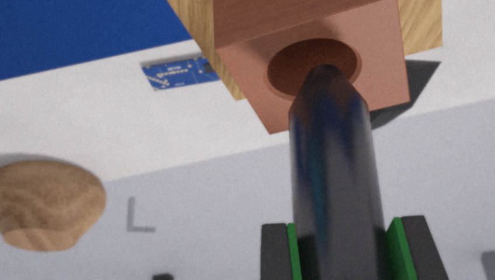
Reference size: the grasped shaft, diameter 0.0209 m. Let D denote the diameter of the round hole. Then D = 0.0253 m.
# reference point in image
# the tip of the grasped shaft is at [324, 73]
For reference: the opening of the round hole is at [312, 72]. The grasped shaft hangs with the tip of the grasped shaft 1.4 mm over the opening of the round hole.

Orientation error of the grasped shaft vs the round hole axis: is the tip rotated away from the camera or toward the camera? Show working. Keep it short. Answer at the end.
If it were straight, the grasped shaft would be seen about 52° from end-on
It's seen about 54° from end-on
Its back end leans 54 - 52 = 2° away from the camera, so its tip points toward the camera
So: toward
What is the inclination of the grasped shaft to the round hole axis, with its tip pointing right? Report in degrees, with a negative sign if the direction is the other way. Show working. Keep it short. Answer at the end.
Tip at [324, 73]
50 mm back along its center line: [340, 253]
If it were straight, that would be at [356, 250]
The difference has a component of 16.2 px left
At about 4.55 px/mm, that's 16.2 / 4.55 = 3.6 mm
Its back end leans asin(3.6 / 50) = 4° that way, so its tip points right
So: +4
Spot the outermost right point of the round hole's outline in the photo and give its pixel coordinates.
[357, 64]
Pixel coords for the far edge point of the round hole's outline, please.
[317, 98]
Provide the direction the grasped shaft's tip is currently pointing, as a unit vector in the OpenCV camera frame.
[0.00, -0.88, 0.48]
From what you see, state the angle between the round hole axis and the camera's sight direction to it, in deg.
51°
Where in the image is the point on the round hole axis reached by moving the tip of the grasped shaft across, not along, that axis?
[312, 76]
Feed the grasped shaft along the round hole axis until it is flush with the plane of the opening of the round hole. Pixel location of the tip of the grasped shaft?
[323, 70]
